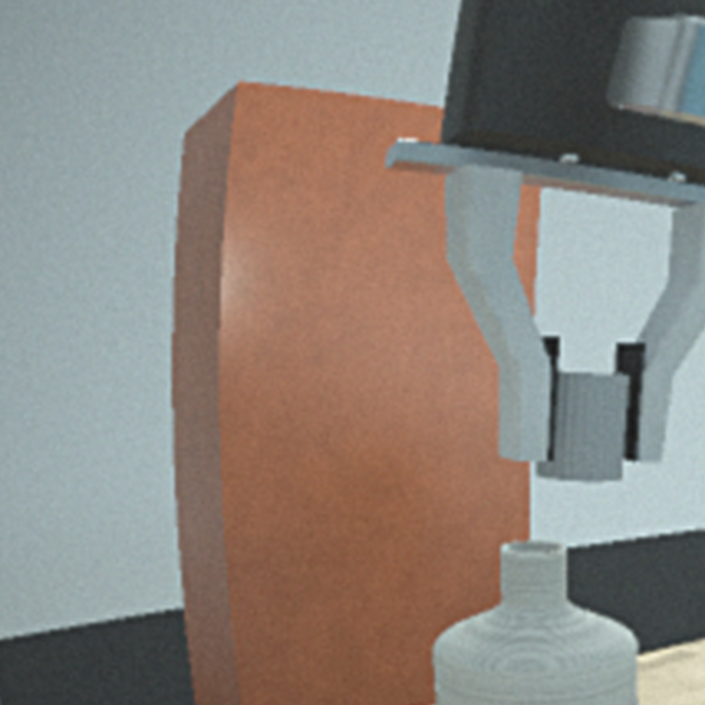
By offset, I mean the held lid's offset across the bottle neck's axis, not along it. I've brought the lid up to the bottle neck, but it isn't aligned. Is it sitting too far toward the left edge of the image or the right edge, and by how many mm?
The right edge, 13.4 mm
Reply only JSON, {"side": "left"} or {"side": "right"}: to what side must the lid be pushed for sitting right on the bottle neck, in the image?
{"side": "left"}
